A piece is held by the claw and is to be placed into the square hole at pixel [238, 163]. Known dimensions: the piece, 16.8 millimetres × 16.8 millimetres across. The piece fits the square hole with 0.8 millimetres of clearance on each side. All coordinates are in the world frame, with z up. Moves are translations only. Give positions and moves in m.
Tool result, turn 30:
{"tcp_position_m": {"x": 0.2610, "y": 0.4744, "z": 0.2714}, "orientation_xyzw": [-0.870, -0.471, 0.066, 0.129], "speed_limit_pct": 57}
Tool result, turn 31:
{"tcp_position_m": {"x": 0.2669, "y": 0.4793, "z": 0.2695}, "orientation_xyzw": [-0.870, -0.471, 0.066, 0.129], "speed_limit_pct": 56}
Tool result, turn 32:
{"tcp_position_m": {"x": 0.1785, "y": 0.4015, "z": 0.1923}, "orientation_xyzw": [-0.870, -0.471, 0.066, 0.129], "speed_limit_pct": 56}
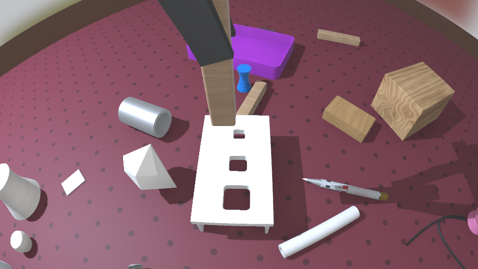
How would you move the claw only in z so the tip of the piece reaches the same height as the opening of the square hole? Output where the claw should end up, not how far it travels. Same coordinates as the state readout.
{"x": 0.1785, "y": 0.4015, "z": 0.1040}

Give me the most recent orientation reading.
[-0.870, -0.471, 0.066, 0.129]

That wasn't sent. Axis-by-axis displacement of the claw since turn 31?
{"x": -0.0884, "y": -0.0778, "z": -0.0772}

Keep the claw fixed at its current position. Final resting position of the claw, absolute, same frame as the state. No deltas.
{"x": 0.1785, "y": 0.4015, "z": 0.1923}
